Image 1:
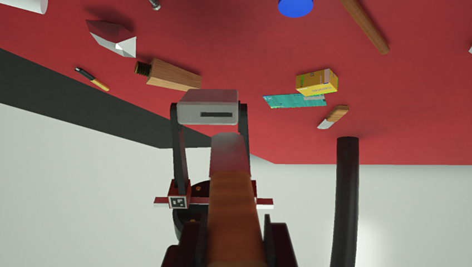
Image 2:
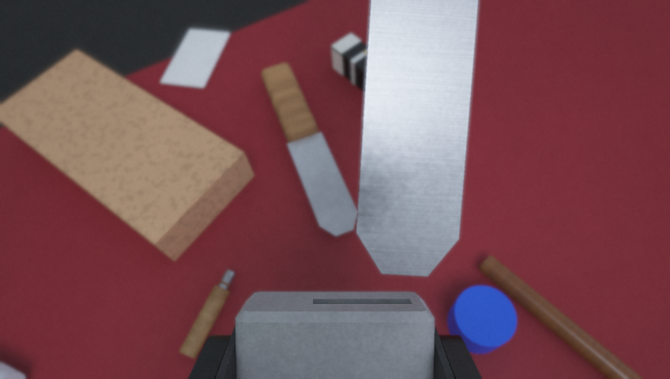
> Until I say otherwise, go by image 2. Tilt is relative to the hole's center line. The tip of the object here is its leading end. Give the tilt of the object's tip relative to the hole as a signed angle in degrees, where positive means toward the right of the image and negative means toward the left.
-3°
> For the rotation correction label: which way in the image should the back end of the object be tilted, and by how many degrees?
Left, 3°
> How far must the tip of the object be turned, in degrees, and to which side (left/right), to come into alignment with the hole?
3 degrees, right
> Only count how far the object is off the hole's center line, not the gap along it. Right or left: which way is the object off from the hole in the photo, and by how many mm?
Right, 9 mm
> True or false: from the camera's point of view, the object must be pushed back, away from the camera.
True
